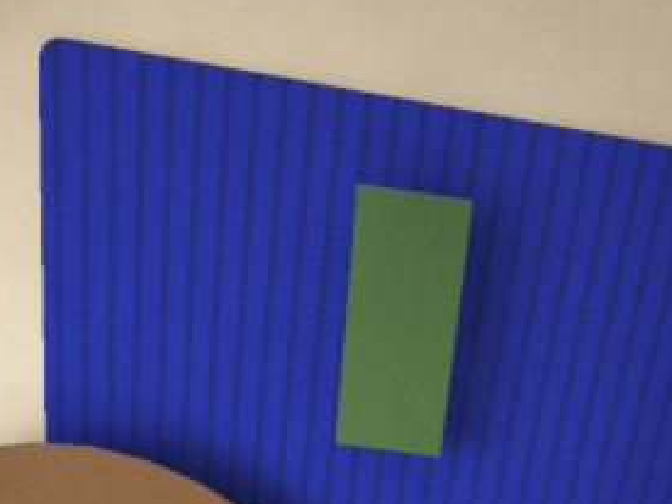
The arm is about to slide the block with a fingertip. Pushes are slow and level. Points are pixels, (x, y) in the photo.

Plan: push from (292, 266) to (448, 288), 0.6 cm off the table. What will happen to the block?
It slides, and turns clockwise by about 50° (seen from above).
